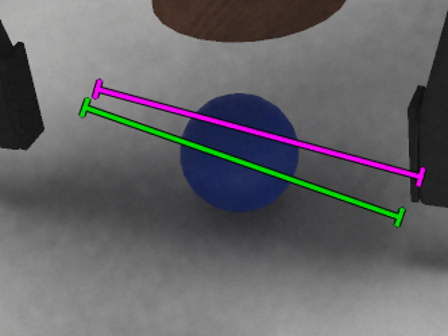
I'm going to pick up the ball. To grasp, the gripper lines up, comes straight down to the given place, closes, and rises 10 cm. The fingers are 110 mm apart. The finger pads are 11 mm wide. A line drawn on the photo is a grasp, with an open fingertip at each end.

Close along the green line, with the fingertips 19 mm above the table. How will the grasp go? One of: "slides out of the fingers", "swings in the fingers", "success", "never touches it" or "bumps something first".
success
